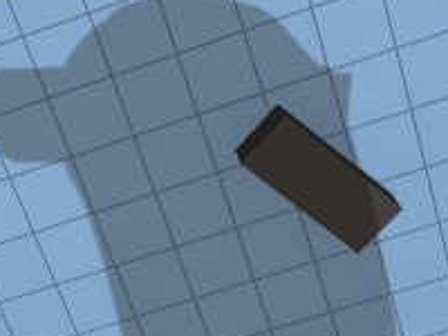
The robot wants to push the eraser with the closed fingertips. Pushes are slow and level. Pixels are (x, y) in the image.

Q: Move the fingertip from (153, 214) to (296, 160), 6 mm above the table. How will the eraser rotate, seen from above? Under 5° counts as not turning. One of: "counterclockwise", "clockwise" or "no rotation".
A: clockwise
